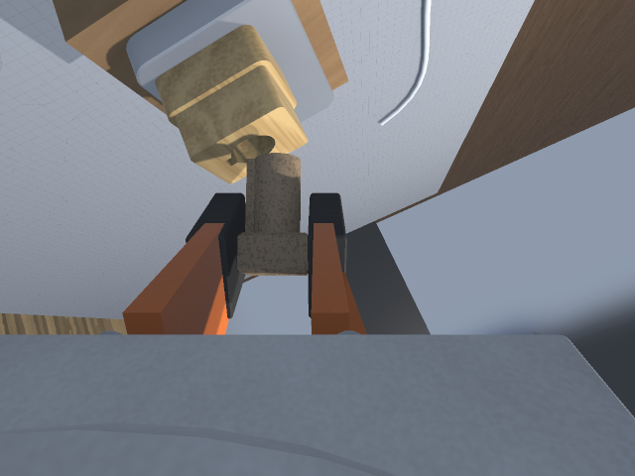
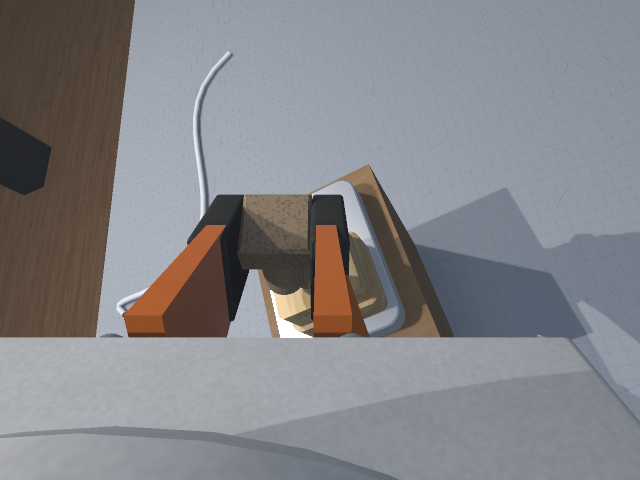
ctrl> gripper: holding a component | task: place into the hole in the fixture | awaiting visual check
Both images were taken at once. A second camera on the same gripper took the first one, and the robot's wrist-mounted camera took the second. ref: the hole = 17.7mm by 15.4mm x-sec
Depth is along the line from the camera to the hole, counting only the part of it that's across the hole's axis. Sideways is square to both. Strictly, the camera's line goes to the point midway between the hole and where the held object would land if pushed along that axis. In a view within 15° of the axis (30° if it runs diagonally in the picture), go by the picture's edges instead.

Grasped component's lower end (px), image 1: [277, 160]
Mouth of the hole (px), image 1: [253, 149]
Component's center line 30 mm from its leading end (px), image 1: [276, 255]
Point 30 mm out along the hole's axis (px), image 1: [287, 229]
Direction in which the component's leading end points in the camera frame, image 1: [0.00, -0.99, 0.14]
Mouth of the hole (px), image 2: [309, 269]
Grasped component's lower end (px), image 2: [284, 276]
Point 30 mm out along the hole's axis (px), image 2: [270, 240]
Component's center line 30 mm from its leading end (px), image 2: [277, 231]
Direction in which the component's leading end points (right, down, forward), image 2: [0.00, 0.51, 0.86]
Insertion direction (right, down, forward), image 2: [0.39, 0.36, 0.85]
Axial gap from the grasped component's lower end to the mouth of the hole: 9 mm
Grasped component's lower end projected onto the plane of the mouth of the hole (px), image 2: [296, 283]
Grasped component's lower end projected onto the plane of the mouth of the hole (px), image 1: [267, 136]

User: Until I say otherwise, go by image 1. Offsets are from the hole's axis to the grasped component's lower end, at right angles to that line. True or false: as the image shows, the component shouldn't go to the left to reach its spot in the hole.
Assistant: False

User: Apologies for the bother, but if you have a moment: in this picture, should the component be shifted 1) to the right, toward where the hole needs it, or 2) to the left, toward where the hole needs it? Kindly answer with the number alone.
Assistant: 2

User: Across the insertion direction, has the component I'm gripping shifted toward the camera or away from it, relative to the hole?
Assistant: It has shifted toward the camera.

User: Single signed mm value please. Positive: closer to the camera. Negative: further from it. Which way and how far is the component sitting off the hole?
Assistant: 5

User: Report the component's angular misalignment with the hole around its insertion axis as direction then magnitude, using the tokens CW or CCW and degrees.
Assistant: CW 15

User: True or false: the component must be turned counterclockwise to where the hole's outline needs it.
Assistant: True

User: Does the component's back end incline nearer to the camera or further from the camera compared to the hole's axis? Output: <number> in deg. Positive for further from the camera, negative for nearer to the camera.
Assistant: 7

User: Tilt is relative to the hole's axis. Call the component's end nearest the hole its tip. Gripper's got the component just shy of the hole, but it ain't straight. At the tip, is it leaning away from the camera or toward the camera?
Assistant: Toward

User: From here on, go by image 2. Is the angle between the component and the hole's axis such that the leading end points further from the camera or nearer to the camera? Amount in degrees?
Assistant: Further, 14°
